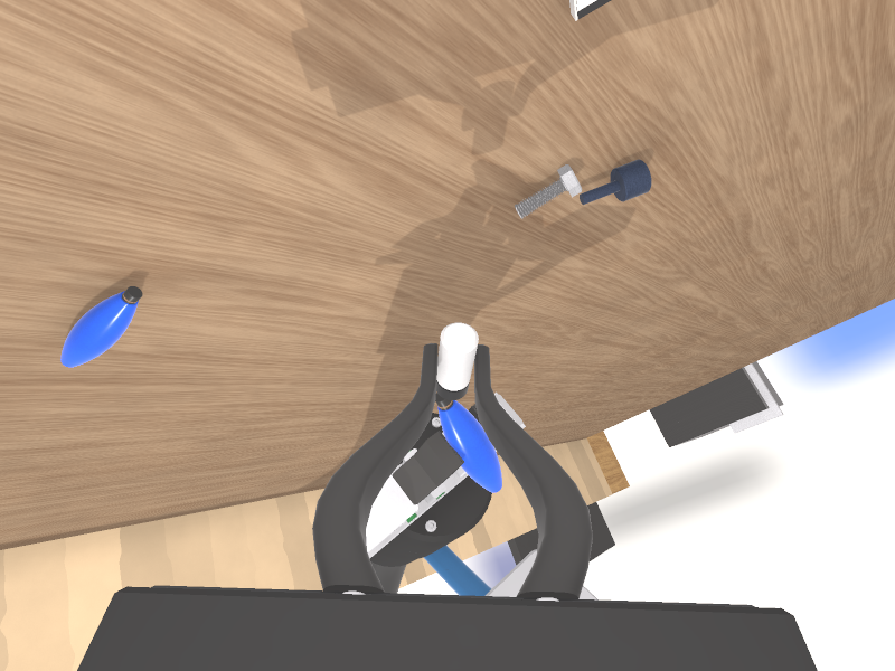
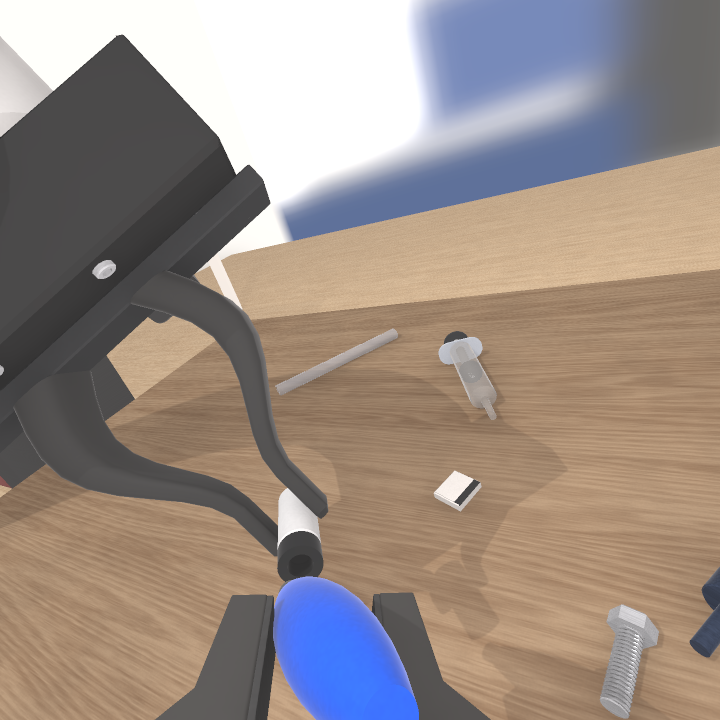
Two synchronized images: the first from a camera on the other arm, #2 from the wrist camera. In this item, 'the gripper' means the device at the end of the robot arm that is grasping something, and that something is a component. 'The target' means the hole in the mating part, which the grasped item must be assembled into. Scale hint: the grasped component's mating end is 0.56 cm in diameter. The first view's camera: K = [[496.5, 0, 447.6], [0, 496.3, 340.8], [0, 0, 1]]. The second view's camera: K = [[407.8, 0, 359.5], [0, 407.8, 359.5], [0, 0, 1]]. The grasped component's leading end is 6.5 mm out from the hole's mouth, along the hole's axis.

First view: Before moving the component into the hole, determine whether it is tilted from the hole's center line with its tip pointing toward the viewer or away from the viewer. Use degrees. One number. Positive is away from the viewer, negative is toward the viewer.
13
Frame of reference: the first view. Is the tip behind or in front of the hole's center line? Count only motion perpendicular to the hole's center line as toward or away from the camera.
in front
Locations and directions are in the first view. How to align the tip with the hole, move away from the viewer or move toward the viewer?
away
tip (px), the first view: (441,395)
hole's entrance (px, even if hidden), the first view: (451,385)
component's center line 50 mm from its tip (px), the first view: (488,474)
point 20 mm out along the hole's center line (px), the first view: (447,412)
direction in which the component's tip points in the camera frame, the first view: [-0.38, -0.72, -0.58]
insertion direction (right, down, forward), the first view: [0.08, -0.57, -0.82]
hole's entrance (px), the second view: (300,565)
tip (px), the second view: (290,593)
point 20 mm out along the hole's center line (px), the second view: (304,635)
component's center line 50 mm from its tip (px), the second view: (362,685)
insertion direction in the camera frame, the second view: [-0.18, -0.23, 0.96]
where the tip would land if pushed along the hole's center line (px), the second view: (289,573)
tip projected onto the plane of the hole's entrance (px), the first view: (442,386)
